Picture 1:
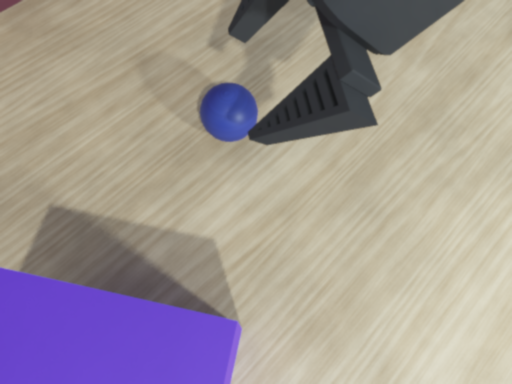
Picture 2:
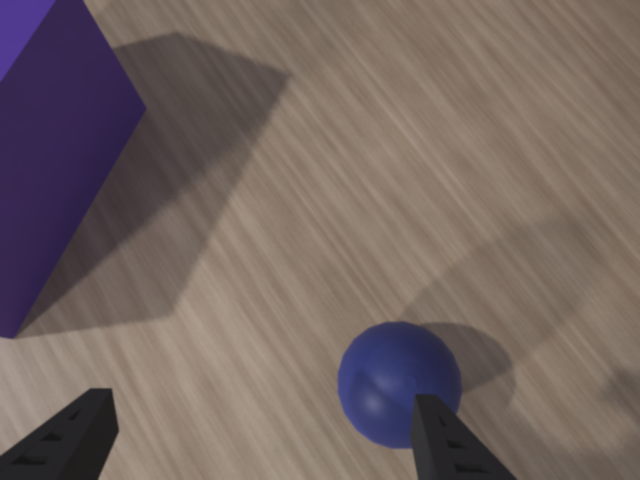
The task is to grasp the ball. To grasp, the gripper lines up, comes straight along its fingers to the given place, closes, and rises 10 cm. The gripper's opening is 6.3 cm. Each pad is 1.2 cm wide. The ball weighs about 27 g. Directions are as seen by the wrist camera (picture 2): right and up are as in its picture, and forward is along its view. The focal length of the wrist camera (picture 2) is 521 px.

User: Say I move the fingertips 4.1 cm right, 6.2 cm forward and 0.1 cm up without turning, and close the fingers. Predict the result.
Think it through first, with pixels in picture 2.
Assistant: Open fingertips: [312, 346] and [501, 350]
Their height above the table: 4.1 cm
Way in: clear.
The fingers overlap it by 0.9 cm from their tips.
They meet a corner or a slope.
That's too steep for friction to hold.
Answer: It slips out of the fingers as they lift.
